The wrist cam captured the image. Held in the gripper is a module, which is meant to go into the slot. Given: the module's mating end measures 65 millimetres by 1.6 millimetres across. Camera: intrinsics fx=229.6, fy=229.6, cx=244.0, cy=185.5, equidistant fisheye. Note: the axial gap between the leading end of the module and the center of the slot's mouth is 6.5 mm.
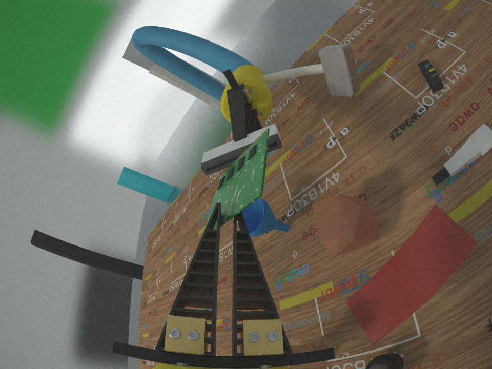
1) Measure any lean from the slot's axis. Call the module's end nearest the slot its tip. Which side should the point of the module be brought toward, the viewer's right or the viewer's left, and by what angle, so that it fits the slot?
The viewer's left, 9°

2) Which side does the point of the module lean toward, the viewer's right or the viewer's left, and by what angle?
The viewer's right, 9°

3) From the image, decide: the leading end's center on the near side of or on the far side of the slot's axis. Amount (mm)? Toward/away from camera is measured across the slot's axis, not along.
Near side, 8.9 mm

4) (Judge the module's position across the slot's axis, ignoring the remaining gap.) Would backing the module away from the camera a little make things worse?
No

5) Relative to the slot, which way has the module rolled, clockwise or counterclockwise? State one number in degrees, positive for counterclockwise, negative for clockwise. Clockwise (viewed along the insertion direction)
28

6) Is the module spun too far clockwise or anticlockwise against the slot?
anticlockwise

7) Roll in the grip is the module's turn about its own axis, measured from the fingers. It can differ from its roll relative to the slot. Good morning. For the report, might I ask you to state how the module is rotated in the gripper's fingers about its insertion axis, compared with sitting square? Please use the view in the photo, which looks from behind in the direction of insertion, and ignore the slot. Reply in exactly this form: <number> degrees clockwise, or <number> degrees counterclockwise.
32 degrees clockwise

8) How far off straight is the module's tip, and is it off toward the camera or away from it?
2°, away from the camera

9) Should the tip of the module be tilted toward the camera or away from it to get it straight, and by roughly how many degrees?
Toward the camera, 2°

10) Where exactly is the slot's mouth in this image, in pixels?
[240, 157]

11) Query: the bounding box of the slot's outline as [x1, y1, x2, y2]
[205, 142, 277, 172]

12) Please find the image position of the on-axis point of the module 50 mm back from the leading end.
[231, 201]

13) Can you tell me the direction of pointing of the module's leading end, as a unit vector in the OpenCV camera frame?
[0.13, -0.70, 0.70]

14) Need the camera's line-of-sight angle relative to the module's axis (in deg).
38°

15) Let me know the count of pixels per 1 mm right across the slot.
1.2

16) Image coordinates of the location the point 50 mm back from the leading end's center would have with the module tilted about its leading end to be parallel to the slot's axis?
[243, 203]

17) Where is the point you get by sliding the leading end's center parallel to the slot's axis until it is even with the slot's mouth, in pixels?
[242, 149]
